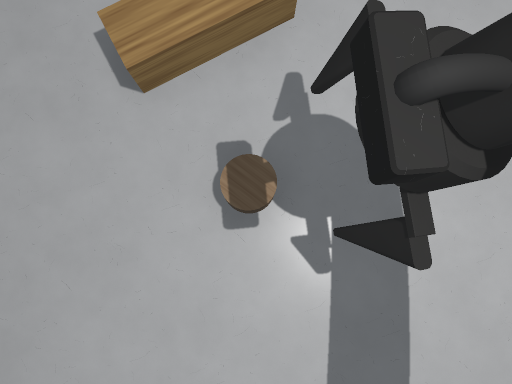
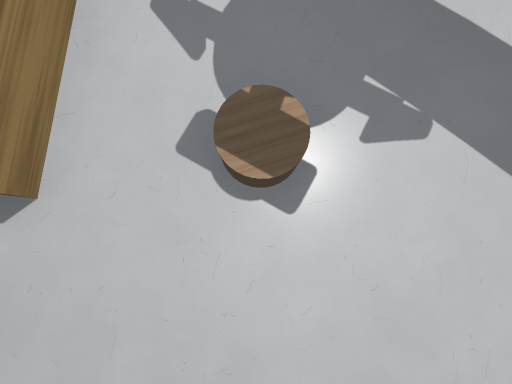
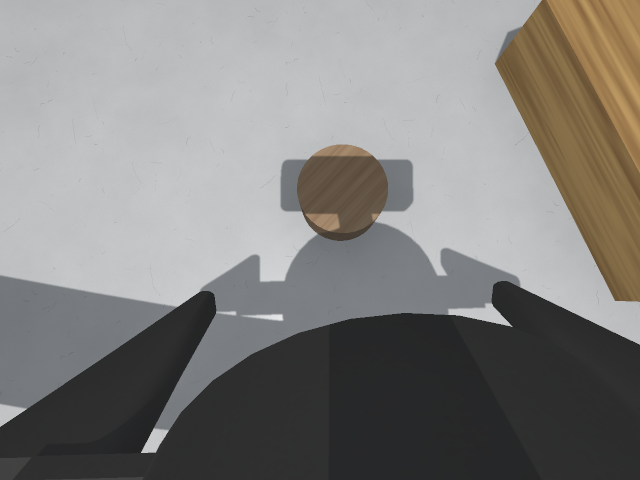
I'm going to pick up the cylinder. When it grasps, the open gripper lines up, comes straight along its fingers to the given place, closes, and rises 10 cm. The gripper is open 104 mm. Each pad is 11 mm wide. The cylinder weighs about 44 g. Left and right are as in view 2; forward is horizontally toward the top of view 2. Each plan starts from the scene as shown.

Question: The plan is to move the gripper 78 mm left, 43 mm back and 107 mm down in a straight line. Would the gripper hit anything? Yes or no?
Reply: Yes

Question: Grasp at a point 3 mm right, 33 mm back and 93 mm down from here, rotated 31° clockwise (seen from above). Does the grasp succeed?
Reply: No.

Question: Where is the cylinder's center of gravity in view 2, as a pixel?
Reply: [261, 140]

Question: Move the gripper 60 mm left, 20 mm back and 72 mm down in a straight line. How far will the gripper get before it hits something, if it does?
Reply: About 89 mm

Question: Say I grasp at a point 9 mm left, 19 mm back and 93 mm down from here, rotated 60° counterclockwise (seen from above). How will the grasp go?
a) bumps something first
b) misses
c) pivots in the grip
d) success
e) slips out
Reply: a

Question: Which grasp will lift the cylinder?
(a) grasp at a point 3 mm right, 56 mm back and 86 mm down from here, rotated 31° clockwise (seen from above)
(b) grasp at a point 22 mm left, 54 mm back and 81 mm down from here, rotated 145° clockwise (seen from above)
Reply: (b)

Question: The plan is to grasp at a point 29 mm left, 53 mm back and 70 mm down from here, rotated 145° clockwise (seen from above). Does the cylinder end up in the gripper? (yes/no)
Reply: yes

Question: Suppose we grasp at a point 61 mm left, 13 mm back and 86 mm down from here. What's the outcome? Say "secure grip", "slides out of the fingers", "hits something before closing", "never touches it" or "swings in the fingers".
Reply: hits something before closing

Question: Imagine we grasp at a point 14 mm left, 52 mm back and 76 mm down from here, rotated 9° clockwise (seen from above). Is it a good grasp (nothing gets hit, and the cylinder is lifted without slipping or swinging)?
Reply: Yes.

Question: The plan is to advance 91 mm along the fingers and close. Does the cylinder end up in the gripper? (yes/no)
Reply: no

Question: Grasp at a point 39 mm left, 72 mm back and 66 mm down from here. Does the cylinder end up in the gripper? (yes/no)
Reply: no
